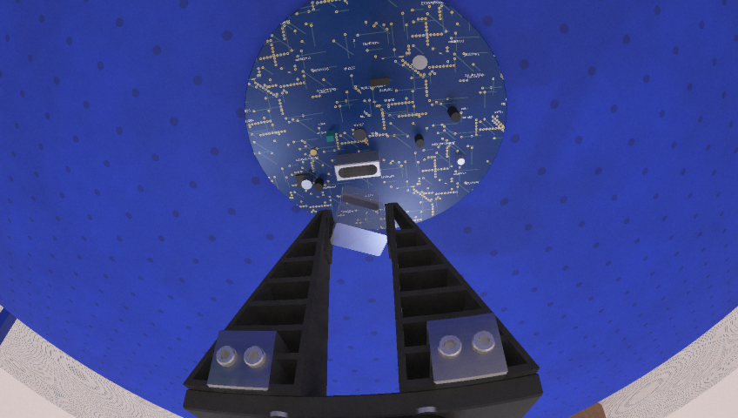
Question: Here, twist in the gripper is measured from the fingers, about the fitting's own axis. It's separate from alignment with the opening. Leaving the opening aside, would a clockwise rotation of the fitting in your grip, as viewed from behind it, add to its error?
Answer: Yes
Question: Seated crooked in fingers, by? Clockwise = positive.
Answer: +26°
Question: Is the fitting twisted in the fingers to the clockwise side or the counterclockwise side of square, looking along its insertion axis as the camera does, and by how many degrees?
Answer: the clockwise side, 26 degrees
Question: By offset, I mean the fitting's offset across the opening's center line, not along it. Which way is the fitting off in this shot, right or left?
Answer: It's off to the right.
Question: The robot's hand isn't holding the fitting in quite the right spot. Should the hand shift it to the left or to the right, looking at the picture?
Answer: It should shift it to the left.
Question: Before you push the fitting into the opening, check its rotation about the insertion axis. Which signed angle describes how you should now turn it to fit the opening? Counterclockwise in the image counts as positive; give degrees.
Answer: +26°
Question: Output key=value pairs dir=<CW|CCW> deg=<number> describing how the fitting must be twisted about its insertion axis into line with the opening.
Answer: dir=CCW deg=26
